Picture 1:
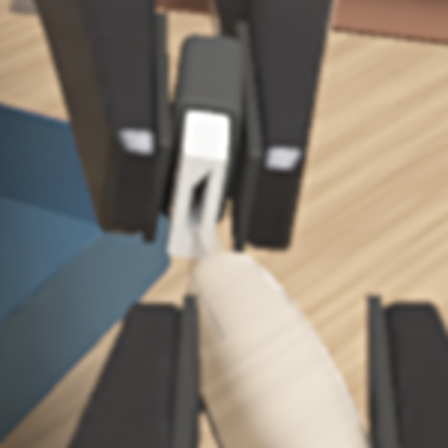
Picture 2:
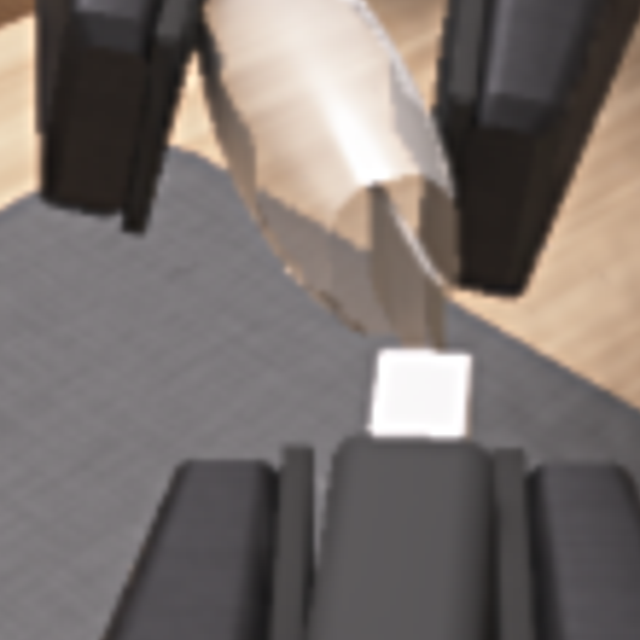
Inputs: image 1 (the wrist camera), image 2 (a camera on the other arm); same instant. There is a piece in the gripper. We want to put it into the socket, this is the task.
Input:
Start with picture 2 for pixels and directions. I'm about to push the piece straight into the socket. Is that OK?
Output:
No. Swing the piece's tail end 20 degrees right and 3 degrees towards the camera, pivoting on its tip. Shift the piece 1.4 mm away from the camera. Then guide it straight in.
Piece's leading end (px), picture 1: (195, 245)
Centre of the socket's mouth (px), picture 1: (196, 207)
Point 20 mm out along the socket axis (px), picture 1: (188, 328)
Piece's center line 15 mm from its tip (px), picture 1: (246, 349)
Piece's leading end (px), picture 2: (436, 329)
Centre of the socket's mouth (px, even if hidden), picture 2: (424, 462)
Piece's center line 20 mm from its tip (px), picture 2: (329, 141)
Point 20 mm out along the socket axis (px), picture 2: (448, 235)
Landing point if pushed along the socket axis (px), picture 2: (424, 436)
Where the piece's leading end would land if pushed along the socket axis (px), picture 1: (198, 195)

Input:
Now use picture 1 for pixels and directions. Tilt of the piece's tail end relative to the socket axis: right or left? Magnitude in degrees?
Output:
20 degrees right

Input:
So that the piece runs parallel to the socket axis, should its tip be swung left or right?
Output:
Right
